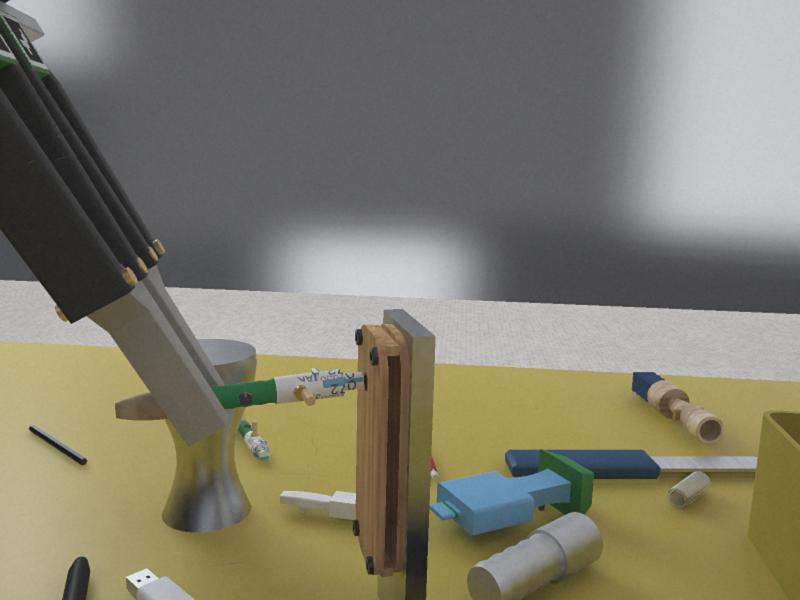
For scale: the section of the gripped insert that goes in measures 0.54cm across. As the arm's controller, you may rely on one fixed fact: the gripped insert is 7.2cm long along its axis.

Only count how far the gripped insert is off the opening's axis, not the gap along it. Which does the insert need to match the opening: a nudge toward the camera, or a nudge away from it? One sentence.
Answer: It needs a nudge away from the camera.
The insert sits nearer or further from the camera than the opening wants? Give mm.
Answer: Nearer, 8.2 mm.
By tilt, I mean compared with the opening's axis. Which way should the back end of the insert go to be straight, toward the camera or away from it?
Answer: Away from the camera, by 5°.
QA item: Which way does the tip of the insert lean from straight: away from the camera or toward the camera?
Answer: The tip leans 5° away from the camera.
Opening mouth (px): [365, 381]
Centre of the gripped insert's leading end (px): [361, 380]
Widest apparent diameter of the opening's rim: 18 px
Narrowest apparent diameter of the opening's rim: 3 px
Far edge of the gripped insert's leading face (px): [358, 380]
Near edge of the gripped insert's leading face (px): [363, 379]
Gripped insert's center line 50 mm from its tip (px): [196, 400]
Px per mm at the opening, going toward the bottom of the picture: 3.1
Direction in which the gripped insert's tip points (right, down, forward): [0.94, -0.08, 0.34]
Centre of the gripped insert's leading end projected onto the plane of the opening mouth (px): [370, 379]
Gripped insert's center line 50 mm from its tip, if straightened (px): [196, 388]
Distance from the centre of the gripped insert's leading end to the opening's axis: 8.2 mm
